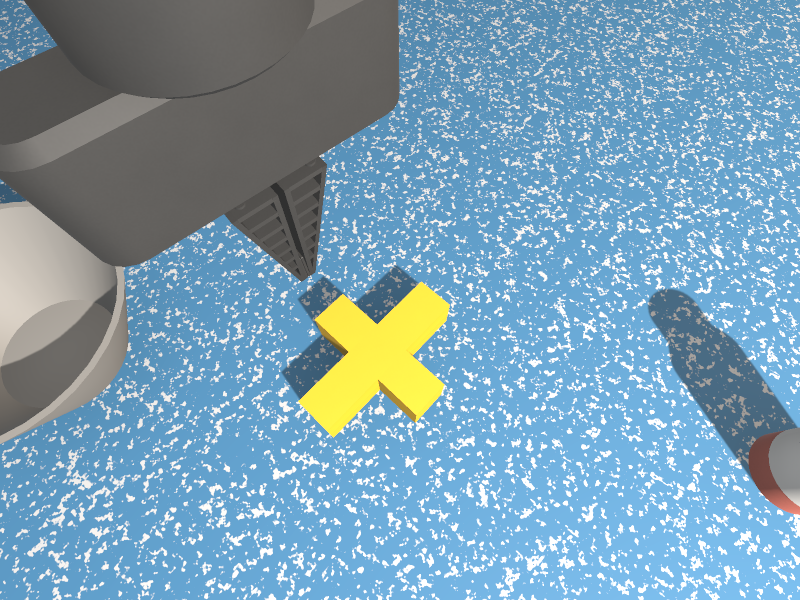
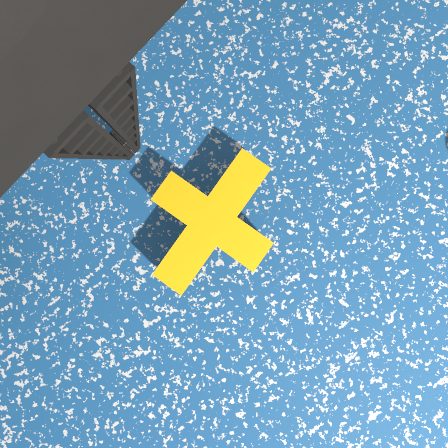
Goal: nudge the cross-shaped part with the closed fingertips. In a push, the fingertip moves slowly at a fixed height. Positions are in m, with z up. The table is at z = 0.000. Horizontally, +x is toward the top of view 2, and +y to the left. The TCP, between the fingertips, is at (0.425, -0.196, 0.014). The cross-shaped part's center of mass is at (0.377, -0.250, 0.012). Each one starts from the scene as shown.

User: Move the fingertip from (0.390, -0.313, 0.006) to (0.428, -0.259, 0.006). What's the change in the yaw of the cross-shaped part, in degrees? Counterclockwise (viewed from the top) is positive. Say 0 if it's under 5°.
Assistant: 38

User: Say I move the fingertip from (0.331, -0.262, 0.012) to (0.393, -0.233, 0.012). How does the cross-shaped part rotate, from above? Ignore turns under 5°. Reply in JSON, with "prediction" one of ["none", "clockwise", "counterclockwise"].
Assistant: {"prediction": "clockwise"}

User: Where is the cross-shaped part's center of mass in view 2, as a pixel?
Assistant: (212, 222)

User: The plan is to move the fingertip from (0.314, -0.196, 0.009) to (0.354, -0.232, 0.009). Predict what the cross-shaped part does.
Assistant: It slides along with almost no turn.

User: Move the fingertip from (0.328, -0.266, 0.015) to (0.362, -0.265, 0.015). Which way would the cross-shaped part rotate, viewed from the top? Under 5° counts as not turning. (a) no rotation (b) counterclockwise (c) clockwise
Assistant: b

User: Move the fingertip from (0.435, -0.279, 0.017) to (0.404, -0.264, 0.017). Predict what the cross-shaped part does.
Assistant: It slides along with almost no turn.

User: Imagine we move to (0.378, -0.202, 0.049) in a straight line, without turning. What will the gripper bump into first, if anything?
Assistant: Nothing

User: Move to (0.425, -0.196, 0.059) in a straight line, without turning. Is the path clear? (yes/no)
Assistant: yes

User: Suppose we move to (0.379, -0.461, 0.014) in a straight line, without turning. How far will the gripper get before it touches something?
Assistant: About 0.060 m
